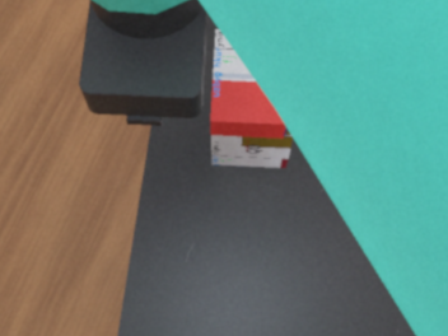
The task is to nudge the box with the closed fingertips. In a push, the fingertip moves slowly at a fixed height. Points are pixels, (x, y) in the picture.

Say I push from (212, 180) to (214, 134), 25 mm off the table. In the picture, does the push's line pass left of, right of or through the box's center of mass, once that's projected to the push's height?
Left of it

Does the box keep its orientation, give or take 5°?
No.
